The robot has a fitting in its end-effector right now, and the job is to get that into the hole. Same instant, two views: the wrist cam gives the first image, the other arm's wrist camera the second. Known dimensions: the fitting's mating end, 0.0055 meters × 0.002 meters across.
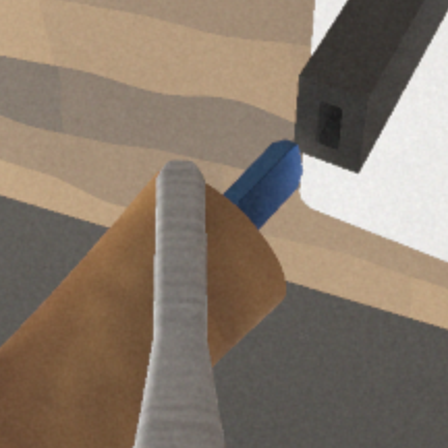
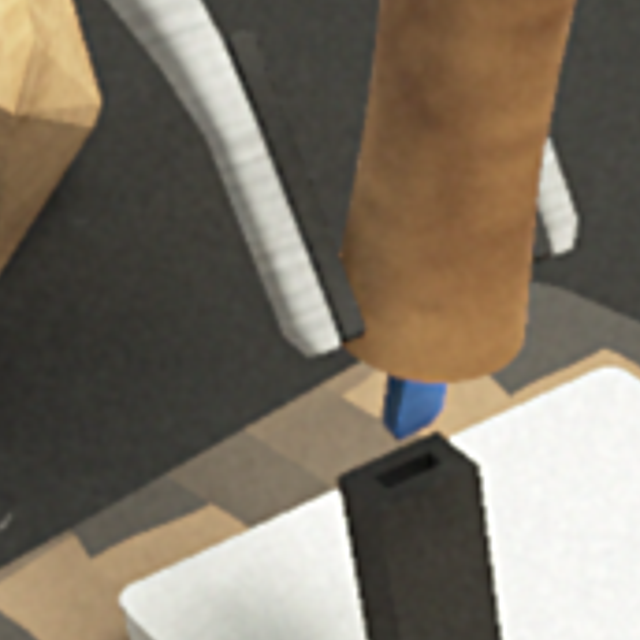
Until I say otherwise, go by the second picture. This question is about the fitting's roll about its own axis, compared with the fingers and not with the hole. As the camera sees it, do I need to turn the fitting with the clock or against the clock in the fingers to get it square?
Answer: with
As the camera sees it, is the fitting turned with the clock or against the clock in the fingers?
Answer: against
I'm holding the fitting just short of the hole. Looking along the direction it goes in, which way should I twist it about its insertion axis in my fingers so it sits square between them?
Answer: Clockwise
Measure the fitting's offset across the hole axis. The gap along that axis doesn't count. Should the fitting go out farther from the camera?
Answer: Yes
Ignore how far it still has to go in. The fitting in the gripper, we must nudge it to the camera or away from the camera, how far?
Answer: Away from the camera, 1 mm.
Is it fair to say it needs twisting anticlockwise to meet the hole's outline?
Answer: No
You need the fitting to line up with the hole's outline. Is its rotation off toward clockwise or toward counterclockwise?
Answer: It's off toward counterclockwise.
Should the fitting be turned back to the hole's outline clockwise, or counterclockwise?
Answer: clockwise
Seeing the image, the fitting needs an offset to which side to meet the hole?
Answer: The left
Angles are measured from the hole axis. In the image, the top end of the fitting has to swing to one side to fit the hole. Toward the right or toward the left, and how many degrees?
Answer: Toward the left, 13°
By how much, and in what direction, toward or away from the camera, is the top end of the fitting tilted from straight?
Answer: 9° toward the camera
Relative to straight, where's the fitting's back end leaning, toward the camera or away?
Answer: It's leaning toward the camera.
